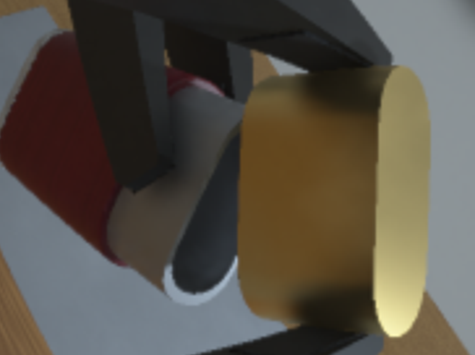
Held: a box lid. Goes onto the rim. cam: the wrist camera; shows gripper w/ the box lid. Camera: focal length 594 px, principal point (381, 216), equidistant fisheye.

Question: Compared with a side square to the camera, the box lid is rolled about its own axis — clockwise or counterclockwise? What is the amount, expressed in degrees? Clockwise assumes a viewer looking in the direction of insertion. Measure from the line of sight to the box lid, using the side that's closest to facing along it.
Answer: clockwise, 0.8°
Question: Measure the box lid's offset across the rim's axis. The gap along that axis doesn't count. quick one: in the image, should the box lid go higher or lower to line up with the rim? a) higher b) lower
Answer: b
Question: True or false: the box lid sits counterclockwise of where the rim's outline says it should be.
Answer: True.
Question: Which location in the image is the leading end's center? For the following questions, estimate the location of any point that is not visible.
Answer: (276, 198)
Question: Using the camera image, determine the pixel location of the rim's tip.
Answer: (227, 211)
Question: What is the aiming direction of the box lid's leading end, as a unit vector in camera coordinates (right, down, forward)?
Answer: [-0.92, -0.03, 0.40]
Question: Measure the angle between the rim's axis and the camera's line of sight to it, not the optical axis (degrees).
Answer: 49.4°
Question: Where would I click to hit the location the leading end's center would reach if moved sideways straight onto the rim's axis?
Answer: (260, 230)
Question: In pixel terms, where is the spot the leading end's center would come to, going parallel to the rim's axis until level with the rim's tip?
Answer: (243, 180)
